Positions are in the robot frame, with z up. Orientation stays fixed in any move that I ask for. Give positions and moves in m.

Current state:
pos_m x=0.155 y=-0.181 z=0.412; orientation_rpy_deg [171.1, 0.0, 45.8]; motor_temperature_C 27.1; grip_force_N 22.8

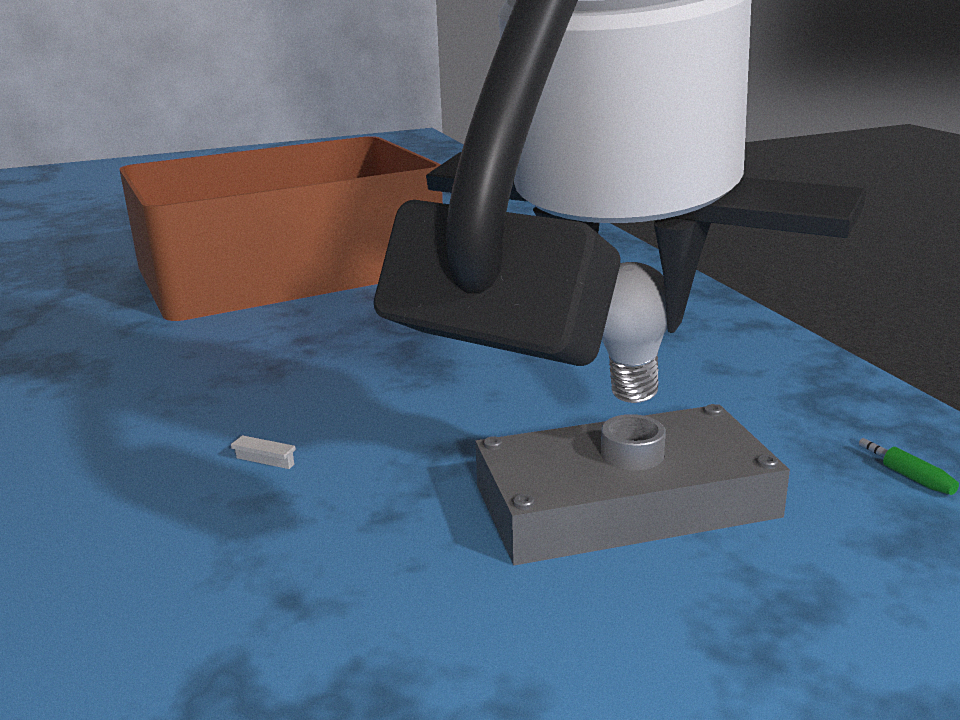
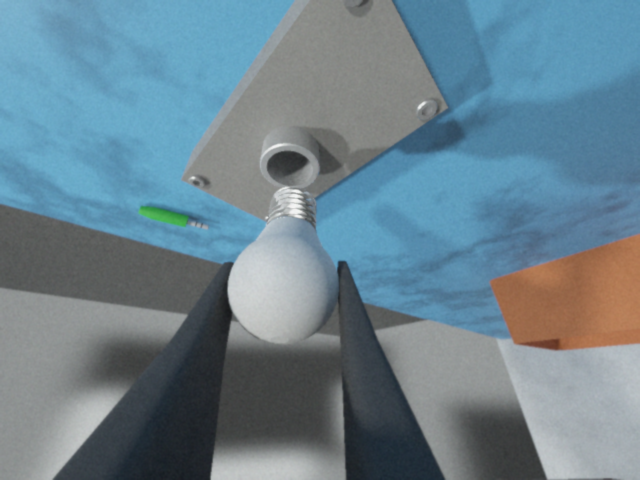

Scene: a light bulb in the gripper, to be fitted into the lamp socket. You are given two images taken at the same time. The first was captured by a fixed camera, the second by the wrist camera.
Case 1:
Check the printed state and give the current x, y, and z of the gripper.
x=0.155 y=-0.181 z=0.412
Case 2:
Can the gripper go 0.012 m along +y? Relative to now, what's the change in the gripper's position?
x=0.000 y=0.012 z=0.000
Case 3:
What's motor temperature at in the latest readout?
27.1 C
